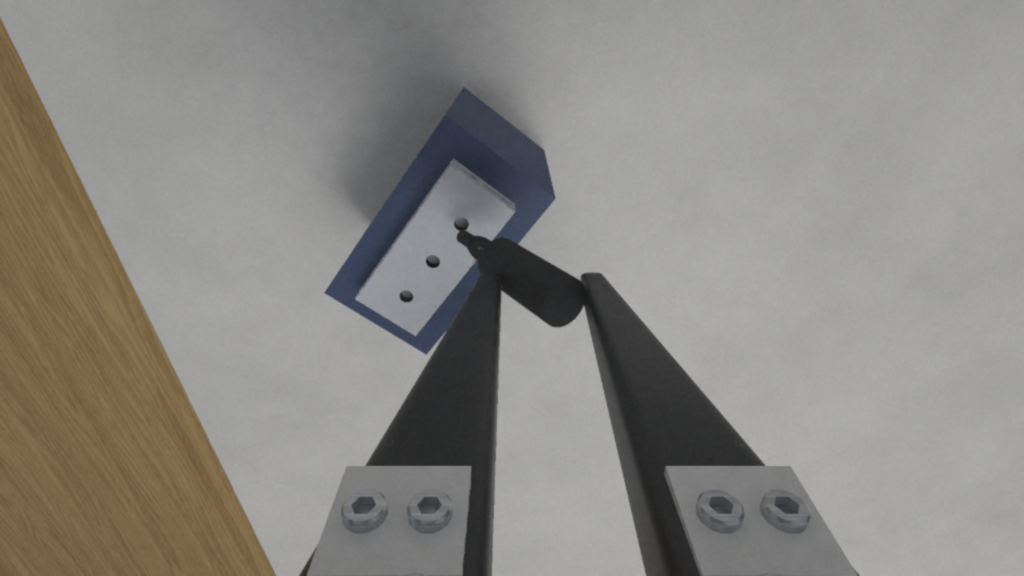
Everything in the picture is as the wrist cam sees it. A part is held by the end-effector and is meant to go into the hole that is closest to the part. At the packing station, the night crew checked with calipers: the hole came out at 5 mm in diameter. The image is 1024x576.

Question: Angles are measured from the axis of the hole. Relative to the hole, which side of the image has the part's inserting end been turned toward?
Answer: Left
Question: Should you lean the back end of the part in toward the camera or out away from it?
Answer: away
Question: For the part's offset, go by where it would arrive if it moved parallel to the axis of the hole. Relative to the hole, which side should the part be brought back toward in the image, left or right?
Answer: Left
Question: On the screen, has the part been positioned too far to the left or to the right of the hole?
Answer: It has been positioned too far to the right.
